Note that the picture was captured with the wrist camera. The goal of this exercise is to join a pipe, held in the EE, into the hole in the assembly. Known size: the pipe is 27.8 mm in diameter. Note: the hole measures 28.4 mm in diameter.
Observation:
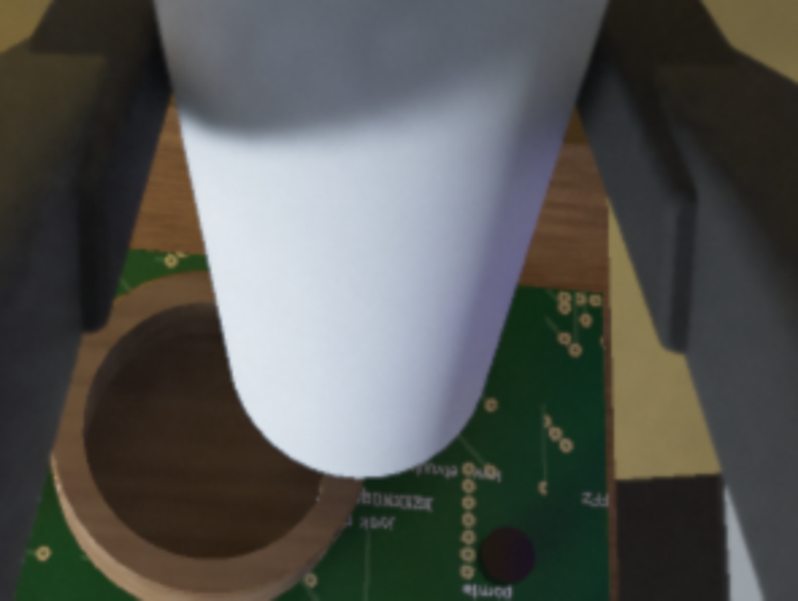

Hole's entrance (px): x=209, y=426
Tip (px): x=357, y=345
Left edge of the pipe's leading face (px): x=229, y=348
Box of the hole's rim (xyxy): [83, 302, 335, 559]
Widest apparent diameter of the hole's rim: 258 px
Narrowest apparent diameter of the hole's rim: 251 px
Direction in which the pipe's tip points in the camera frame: [0.09, 0.46, 0.88]

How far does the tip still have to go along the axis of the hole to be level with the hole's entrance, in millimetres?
Unclear from nearly end-on: roughly 7 to 28 mm. A look from the side would settle it.
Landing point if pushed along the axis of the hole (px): x=347, y=368
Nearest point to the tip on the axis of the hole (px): x=213, y=405

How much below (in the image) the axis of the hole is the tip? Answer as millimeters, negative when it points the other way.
-6.5

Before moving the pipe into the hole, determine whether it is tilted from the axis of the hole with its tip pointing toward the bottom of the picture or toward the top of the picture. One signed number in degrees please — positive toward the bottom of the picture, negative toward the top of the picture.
0

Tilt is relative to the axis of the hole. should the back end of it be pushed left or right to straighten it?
right

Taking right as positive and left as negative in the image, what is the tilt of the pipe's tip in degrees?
6°

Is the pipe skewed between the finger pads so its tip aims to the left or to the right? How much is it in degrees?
0°
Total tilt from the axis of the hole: 6°
